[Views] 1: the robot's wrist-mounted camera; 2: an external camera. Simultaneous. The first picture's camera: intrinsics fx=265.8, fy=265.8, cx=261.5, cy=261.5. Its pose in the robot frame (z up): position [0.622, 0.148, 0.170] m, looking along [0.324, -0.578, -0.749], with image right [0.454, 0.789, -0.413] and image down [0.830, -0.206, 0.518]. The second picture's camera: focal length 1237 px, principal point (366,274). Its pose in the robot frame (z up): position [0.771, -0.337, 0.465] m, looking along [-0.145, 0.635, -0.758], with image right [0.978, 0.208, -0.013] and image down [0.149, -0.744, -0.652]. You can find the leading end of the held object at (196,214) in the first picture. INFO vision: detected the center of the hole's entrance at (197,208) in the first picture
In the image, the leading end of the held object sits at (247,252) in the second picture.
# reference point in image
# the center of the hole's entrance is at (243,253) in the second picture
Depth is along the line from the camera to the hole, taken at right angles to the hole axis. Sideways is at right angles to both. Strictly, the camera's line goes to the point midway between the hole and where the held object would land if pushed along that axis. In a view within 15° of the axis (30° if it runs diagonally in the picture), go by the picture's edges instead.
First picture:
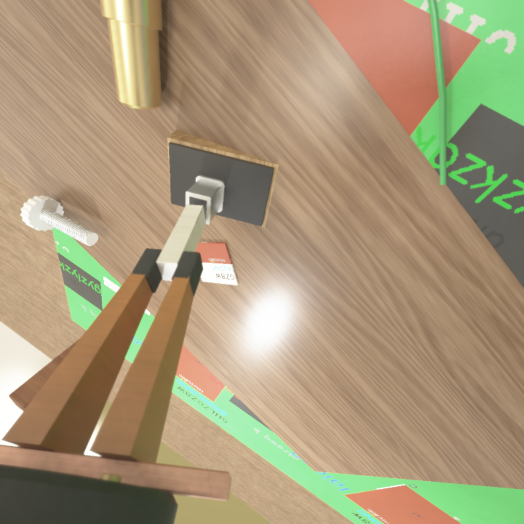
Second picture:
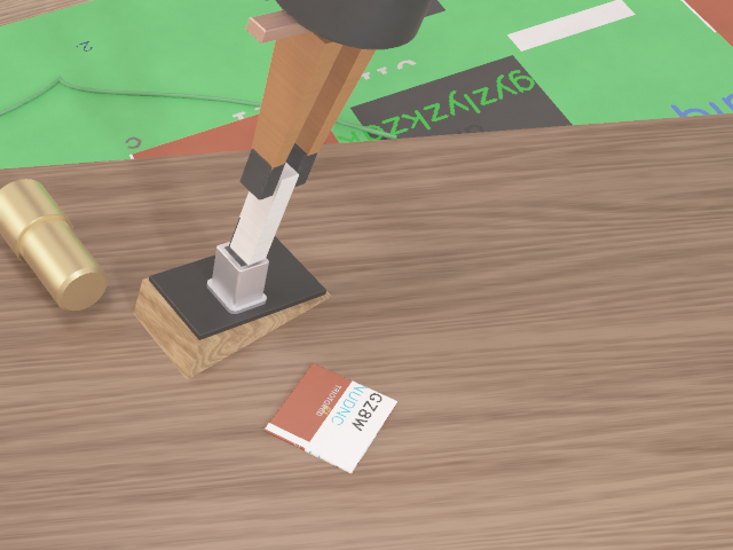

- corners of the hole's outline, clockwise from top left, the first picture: (189,196), (207,200), (205,220), (189,216)
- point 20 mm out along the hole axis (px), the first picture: (185,223)
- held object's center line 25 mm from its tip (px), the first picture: (185,238)
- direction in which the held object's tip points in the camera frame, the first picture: [0.09, -0.71, 0.70]
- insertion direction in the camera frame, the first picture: [0.17, -0.60, 0.78]
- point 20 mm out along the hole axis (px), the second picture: (248,219)
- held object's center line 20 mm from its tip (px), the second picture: (259,220)
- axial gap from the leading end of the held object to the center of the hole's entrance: 2.5 mm
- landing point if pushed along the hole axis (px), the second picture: (246,256)
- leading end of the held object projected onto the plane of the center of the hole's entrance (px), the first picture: (198,212)

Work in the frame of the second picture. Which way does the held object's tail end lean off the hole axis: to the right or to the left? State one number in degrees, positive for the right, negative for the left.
9

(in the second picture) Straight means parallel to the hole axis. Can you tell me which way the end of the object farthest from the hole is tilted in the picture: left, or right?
Right

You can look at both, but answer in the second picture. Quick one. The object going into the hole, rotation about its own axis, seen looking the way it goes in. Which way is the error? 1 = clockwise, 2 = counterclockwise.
2

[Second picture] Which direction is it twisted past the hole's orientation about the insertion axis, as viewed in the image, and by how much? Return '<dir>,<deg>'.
counterclockwise,9

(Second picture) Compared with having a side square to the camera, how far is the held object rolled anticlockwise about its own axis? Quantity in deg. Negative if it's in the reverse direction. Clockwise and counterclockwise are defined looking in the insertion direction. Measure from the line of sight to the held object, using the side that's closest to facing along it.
-34

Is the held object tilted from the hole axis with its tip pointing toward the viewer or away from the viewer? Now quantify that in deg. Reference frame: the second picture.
1° away

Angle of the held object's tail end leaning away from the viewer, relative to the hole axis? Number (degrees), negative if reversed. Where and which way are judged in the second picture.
-1

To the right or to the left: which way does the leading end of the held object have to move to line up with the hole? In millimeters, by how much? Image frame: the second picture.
1.7 mm left

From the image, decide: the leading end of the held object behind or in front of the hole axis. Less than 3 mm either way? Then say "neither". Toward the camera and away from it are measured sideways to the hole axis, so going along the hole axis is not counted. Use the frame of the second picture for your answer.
neither

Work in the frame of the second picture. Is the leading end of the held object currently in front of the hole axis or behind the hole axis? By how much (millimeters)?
1.8 mm in front

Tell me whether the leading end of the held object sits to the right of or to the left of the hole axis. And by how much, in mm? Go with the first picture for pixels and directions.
1.4 mm right
